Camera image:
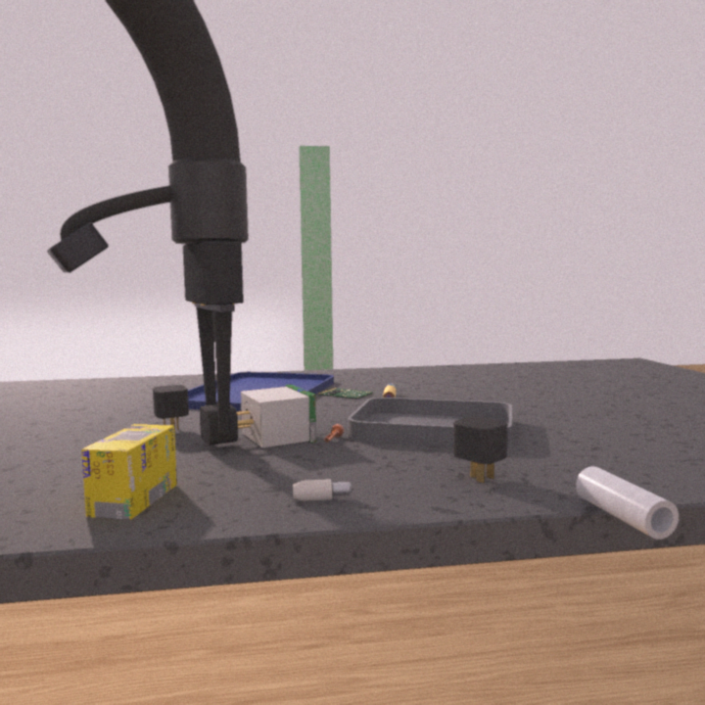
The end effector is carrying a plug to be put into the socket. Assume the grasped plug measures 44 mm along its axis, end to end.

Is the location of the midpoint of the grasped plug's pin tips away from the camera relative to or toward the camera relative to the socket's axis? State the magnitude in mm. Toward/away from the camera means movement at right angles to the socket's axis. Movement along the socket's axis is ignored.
Can't tell exactly from this view: probably between 13.0 mm toward and 0.0 mm. A closer look or another angle would help.
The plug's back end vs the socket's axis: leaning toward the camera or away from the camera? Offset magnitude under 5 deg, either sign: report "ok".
ok
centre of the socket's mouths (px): [249, 417]
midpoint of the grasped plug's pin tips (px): [251, 420]
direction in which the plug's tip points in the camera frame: [0.90, -0.07, 0.43]
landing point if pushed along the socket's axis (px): [251, 420]
